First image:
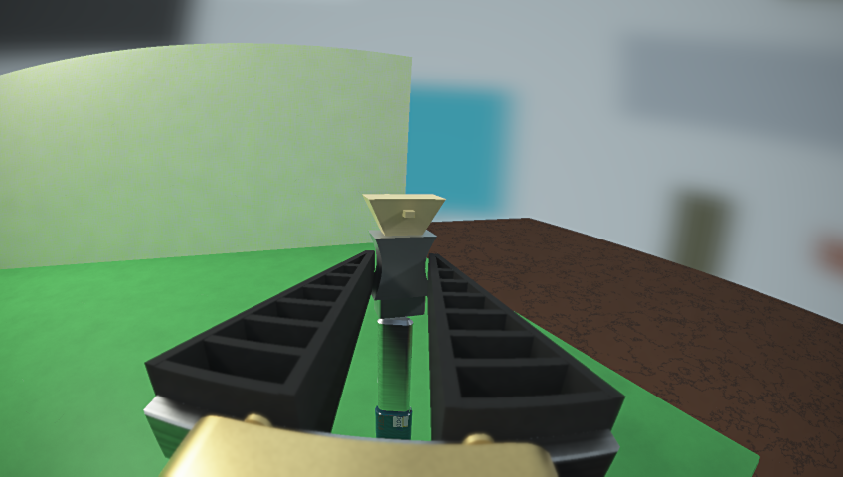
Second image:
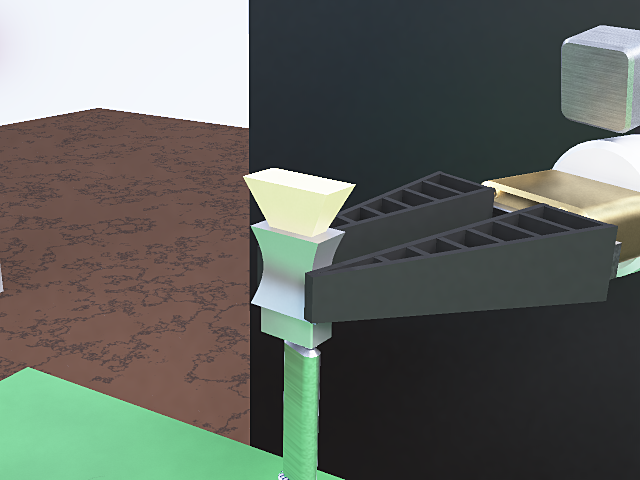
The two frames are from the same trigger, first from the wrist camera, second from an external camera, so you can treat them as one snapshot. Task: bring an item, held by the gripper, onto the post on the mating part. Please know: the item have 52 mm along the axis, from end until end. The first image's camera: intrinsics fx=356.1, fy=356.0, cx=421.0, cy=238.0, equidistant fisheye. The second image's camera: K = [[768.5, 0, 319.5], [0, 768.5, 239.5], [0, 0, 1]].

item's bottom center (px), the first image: (399, 311)
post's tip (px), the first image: (395, 318)
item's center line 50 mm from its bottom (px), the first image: (403, 200)
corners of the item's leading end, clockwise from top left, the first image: (373, 308), (417, 304), (425, 315), (379, 319)
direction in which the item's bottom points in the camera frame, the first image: [-0.05, 0.97, 0.24]
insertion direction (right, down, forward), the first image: [-0.05, 0.97, 0.24]
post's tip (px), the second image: (302, 342)
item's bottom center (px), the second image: (295, 334)
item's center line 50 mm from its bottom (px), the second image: (298, 186)
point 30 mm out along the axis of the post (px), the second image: (304, 256)
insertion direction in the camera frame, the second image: [-0.03, 0.94, 0.33]
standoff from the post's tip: 3 mm
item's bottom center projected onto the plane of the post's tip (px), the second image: (295, 341)
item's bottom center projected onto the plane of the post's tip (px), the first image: (399, 316)

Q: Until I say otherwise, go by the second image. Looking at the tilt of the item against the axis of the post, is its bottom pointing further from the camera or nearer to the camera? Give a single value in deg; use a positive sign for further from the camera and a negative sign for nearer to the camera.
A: 0.0

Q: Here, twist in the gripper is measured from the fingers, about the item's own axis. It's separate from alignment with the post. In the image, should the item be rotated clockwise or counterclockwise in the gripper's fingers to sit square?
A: clockwise

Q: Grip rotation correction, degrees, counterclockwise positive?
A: -19.2°

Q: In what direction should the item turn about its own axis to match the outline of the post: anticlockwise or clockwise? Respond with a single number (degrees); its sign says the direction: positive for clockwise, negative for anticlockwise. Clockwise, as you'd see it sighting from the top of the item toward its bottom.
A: 19.2

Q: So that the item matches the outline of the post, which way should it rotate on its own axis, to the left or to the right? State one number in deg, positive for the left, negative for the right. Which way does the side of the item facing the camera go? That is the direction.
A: 19.2

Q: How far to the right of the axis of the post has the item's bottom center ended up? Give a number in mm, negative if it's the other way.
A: -2

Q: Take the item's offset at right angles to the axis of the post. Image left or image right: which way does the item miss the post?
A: Image left
